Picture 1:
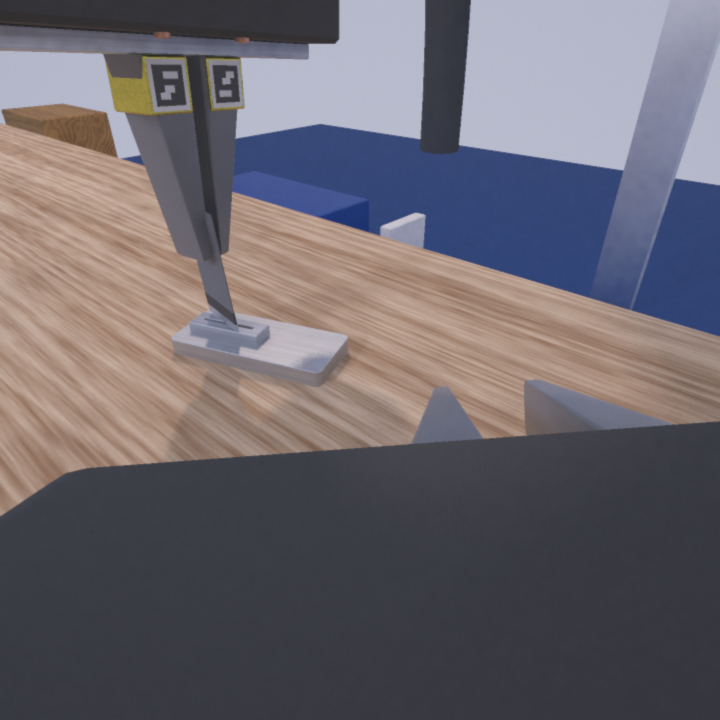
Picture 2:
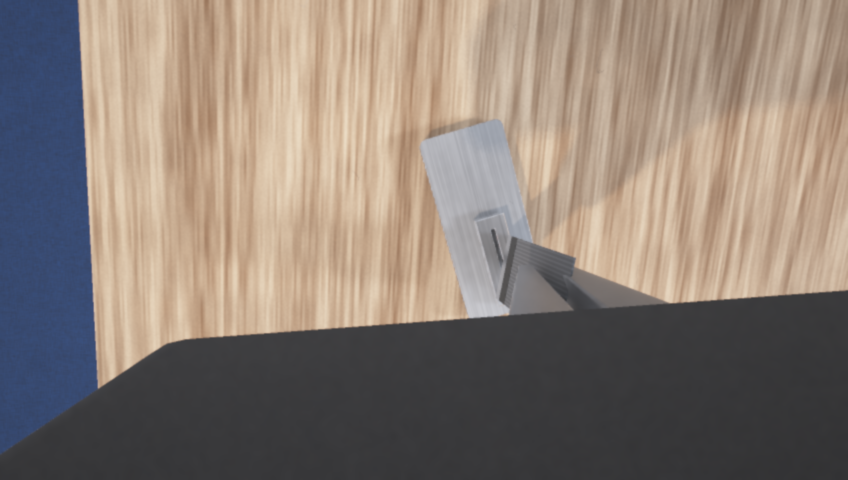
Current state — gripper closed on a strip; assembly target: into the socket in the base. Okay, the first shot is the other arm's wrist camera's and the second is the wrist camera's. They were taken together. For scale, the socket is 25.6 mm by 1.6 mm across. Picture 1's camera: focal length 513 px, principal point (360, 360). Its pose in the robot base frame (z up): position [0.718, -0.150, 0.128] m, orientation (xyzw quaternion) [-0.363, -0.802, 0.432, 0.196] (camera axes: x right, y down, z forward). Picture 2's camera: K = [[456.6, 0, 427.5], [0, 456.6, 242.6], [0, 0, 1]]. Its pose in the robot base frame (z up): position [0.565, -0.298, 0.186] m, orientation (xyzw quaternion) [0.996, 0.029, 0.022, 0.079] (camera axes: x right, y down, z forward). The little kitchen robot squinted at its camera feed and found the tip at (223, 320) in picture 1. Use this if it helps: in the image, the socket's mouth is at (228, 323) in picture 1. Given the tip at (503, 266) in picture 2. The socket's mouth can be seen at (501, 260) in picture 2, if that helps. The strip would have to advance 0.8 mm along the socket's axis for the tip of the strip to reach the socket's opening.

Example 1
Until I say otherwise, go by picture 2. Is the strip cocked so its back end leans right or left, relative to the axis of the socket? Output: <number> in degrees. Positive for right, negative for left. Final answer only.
6
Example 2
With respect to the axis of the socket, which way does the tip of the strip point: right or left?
Left
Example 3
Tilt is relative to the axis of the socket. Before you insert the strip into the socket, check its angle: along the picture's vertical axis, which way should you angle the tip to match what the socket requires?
Up
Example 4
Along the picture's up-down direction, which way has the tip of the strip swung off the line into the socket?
Downward
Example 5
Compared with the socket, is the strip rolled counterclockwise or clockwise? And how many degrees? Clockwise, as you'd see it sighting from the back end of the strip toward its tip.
27° clockwise
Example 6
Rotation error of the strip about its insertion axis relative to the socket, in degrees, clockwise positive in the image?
+27
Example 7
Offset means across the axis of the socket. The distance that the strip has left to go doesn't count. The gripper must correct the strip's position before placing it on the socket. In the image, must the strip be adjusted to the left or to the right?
To the left
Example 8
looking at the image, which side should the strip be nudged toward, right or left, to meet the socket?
left
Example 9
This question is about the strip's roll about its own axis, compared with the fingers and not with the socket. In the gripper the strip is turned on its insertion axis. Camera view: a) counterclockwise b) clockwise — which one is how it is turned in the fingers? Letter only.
b
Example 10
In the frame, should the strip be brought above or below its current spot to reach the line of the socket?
Above
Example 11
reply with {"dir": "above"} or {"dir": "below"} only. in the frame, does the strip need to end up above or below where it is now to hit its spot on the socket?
{"dir": "above"}
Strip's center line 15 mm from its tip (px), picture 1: (216, 292)
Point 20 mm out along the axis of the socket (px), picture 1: (222, 283)
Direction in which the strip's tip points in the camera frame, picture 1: [0.04, 0.77, 0.63]
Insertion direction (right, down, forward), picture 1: [0.00, 0.84, 0.55]
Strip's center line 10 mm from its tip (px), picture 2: (511, 271)
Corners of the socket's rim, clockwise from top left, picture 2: (490, 229), (494, 228), (511, 290), (507, 291)
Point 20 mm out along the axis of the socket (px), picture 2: (512, 272)
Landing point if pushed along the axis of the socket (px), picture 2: (502, 266)
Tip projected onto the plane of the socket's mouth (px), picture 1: (224, 322)
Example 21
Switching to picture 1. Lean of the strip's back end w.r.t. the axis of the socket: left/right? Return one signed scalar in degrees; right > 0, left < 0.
-4
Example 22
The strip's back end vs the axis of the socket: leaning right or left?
Left
